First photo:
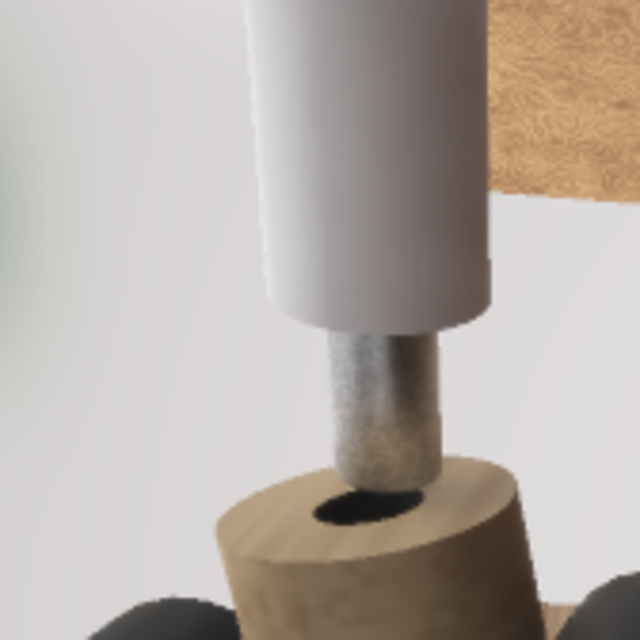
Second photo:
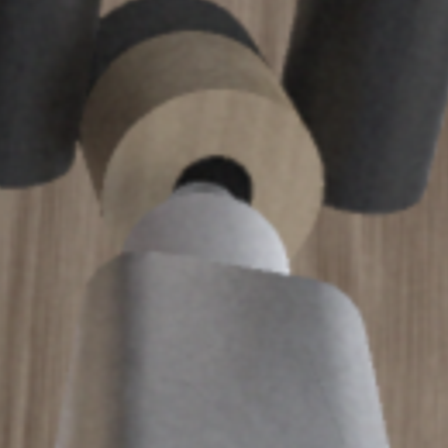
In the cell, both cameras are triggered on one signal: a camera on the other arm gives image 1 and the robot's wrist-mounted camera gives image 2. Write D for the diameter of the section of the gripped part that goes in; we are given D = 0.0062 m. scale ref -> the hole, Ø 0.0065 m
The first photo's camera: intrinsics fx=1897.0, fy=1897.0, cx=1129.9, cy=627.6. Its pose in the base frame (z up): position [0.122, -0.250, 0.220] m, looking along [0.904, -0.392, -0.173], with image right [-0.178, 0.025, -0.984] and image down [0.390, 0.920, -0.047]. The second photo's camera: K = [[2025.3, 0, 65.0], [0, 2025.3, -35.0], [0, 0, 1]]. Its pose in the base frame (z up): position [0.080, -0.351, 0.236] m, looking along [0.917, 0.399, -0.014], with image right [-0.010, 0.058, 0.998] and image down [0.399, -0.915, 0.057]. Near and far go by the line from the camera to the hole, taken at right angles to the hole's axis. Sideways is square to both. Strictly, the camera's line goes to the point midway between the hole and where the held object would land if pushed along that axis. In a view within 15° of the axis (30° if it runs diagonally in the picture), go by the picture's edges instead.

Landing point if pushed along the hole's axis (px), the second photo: (197, 210)
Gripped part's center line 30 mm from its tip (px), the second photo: (207, 381)
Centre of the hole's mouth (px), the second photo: (213, 193)

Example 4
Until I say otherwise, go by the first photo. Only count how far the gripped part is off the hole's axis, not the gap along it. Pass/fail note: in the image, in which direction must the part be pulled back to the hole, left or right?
Left

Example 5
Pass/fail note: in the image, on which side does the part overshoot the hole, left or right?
Right
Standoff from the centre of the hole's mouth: 2 mm
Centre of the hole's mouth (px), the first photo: (369, 505)
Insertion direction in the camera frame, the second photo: [-0.13, -0.32, 0.94]
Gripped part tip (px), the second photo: (200, 219)

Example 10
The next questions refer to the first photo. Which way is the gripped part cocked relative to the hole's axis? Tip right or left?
Left

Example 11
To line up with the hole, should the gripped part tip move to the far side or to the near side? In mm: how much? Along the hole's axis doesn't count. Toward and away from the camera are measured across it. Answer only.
Near side, 1 mm

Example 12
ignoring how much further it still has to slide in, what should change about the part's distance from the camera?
make it closer
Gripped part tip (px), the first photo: (389, 471)
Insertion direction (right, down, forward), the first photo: [0.04, 0.90, 0.43]

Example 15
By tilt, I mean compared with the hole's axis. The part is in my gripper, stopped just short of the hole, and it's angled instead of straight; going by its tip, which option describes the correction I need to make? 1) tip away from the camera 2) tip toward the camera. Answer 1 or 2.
2
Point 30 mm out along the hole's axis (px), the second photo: (303, 393)
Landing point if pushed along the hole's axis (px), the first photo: (394, 494)
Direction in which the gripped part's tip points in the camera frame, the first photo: [-0.15, 0.86, 0.49]

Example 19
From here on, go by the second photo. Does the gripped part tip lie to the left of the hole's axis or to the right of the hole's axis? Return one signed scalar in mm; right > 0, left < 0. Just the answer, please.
-2

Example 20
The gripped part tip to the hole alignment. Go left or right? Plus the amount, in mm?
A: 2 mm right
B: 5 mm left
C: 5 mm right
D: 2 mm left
A
